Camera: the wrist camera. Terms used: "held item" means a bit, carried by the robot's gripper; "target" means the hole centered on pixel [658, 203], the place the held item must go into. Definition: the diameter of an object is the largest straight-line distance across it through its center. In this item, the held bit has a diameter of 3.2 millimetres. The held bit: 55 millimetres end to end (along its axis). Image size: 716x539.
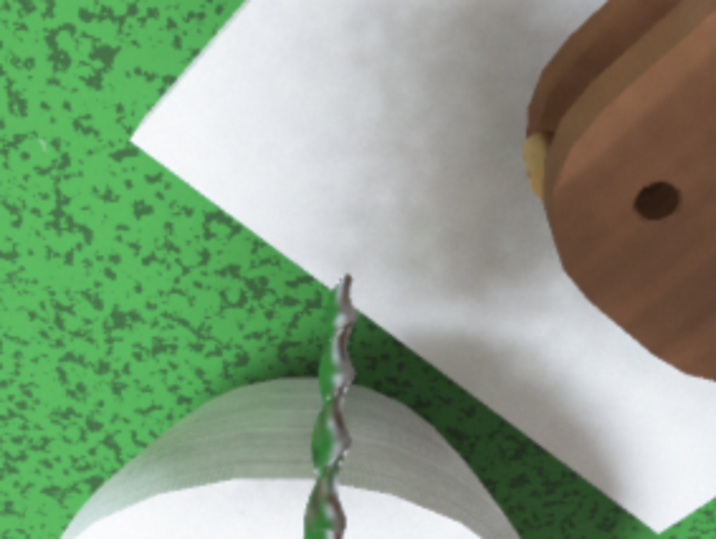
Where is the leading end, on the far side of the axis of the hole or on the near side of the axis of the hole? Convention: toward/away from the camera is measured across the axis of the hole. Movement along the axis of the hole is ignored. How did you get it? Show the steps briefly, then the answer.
Leading end at (343, 286), hole at (658, 203)
Gap along the axis ≈ 3.4 mm
Pushed straight in, it lands at (345, 267)
Its miss has a component of 7.6 px to the far side
Scale that way ≈ 8.42 px/mm
Offset = 7.6 / 8.42 = 0.9 mm
Answer: far side
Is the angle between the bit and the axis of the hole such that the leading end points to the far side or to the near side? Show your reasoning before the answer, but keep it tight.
If it were straight, the bit would be seen about 35° from end-on
It's seen about 37° from end-on
Its back end leans 37 - 35 = 2° to the far side, so its leading end points to the near side
Answer: near side
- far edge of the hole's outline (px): (659, 221)
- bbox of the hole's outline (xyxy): [636, 184, 680, 221]
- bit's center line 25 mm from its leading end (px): (328, 481)
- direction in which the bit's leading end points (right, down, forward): [0.00, -0.52, 0.85]
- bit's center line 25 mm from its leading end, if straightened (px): (327, 472)
